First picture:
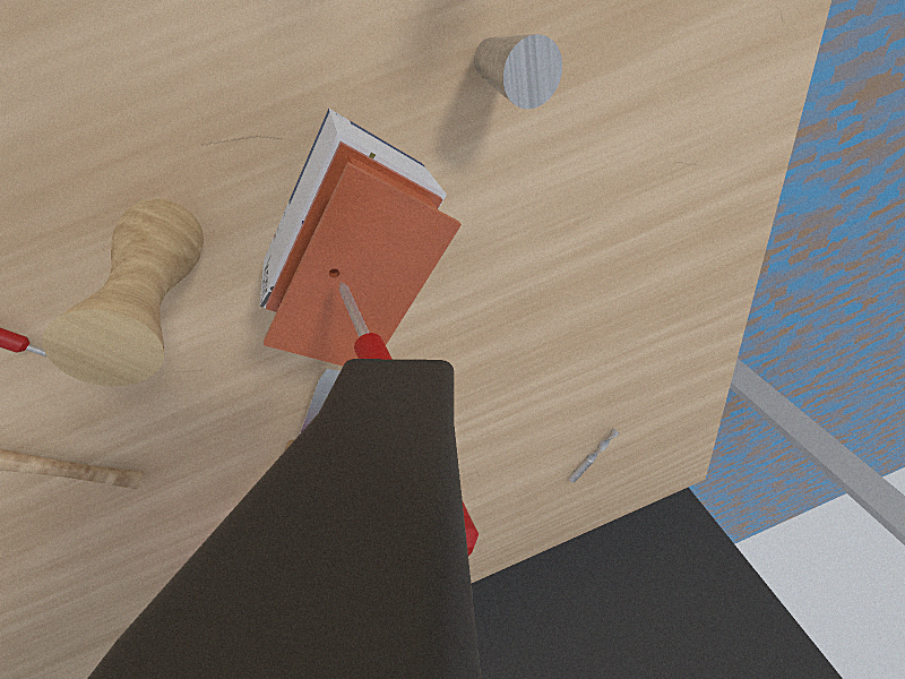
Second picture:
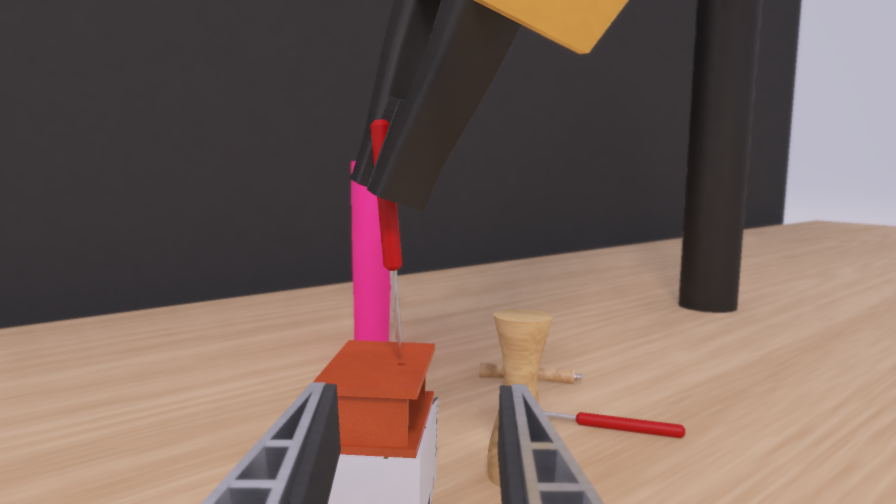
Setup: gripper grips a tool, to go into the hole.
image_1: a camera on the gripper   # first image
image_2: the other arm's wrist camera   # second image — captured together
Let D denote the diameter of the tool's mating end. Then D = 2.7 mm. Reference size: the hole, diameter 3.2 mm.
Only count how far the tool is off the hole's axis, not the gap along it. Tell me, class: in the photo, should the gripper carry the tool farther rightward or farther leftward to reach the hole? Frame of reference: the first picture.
It should carry it farther leftward.
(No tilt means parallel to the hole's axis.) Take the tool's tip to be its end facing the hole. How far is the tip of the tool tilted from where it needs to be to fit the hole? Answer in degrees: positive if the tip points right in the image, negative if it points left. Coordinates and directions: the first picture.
-7°
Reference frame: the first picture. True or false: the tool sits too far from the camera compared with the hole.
False
